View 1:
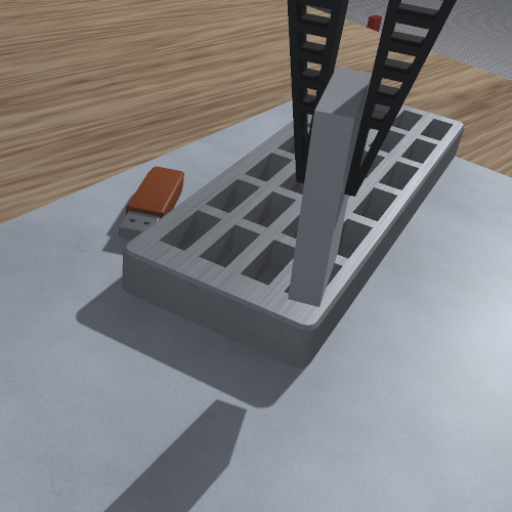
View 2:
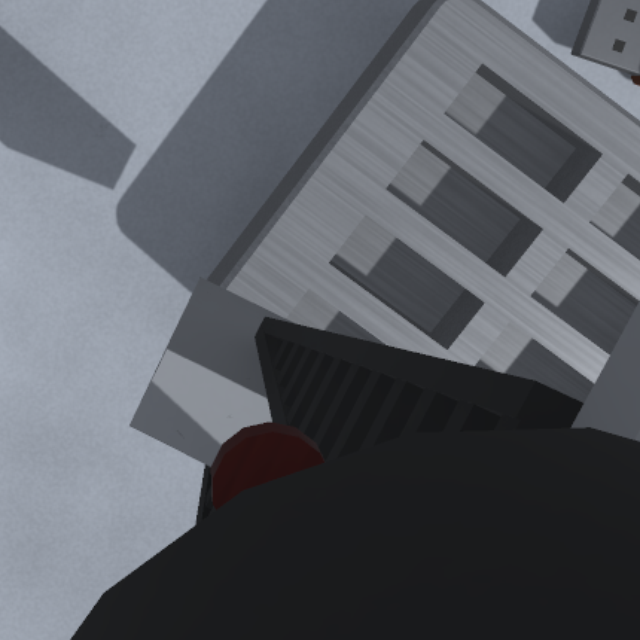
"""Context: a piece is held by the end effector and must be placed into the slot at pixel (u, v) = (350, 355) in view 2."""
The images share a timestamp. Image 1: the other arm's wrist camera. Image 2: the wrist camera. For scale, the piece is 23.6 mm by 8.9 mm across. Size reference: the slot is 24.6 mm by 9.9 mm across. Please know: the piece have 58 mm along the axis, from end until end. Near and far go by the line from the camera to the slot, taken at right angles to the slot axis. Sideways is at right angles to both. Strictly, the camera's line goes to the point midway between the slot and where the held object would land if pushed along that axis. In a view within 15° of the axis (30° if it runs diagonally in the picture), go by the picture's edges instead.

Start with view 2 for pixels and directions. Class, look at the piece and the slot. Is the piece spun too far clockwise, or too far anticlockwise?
anticlockwise
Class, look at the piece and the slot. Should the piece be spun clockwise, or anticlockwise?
clockwise
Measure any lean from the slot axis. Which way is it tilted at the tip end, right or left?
right
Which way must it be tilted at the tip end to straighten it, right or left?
left
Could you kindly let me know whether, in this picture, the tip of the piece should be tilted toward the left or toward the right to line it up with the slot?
The tip should be tilted toward the left.
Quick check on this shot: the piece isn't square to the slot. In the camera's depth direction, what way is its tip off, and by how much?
Away from the camera, 6°
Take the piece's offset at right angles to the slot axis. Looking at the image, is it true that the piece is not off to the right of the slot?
Yes
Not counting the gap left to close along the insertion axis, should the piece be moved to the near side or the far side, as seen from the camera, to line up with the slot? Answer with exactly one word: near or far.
far
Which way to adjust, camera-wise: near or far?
Far.
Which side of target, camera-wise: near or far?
Near.
